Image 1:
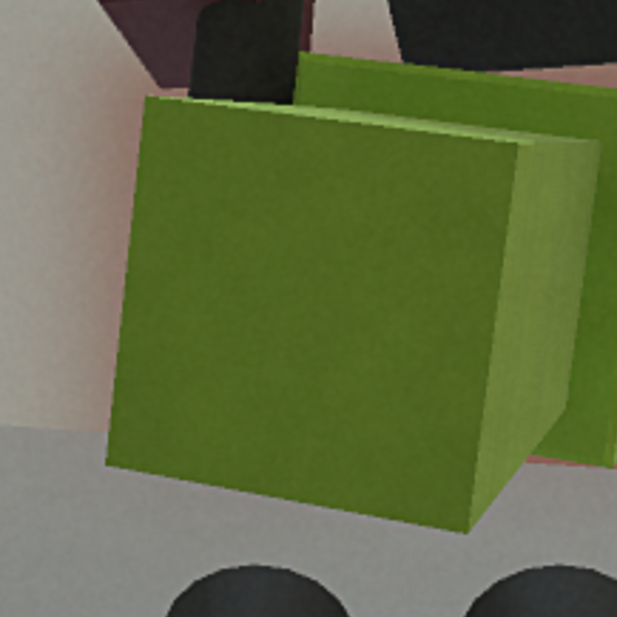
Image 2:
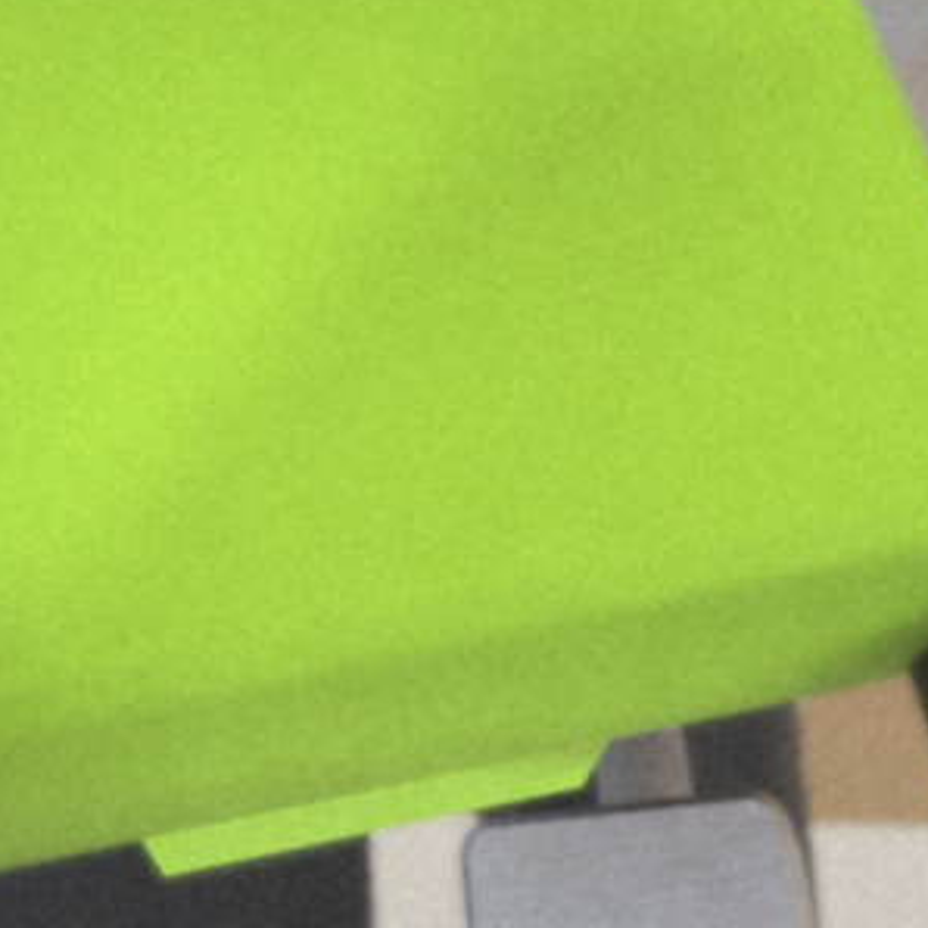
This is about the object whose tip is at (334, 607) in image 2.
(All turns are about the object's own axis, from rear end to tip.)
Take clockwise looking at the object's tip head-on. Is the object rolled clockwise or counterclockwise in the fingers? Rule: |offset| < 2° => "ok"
clockwise
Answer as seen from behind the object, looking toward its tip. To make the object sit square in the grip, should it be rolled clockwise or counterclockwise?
clockwise
